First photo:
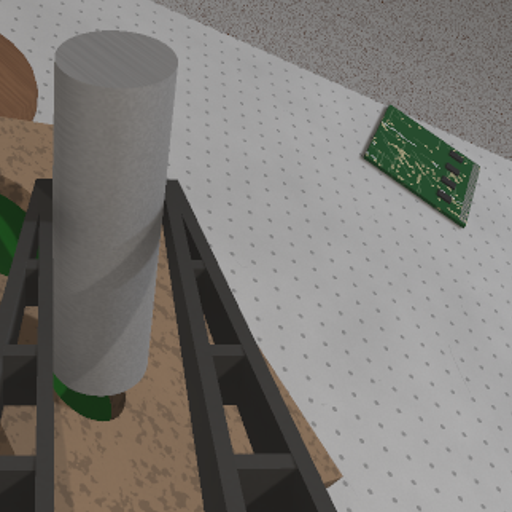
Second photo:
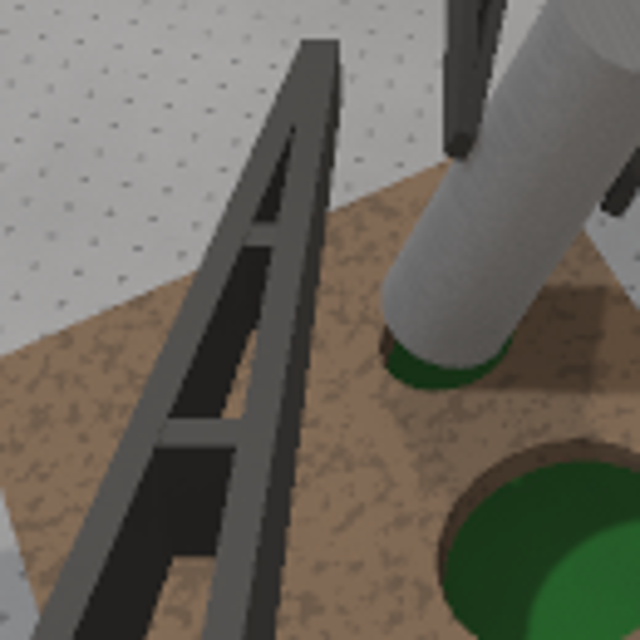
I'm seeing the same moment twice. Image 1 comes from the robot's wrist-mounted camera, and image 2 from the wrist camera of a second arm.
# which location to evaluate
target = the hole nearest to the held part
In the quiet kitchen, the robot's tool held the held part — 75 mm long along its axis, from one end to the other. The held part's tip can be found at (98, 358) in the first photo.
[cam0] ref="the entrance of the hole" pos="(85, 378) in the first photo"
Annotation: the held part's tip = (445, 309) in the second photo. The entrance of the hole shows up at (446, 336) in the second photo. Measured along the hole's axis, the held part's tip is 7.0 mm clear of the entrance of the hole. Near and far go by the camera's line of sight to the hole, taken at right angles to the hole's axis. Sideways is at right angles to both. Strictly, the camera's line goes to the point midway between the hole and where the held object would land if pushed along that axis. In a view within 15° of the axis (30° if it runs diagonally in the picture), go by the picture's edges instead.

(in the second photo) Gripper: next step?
Tilt the held part's back end 29° left and 15° to the far side, pivoting on its leading end. Shift the held part 1.1 mm left. Then slide it straight in.
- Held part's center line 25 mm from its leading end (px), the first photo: (103, 273)
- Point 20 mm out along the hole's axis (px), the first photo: (137, 326)
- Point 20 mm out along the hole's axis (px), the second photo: (421, 255)
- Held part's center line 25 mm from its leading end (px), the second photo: (500, 220)
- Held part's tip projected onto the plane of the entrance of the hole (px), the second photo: (453, 336)
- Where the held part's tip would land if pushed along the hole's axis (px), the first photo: (81, 376)
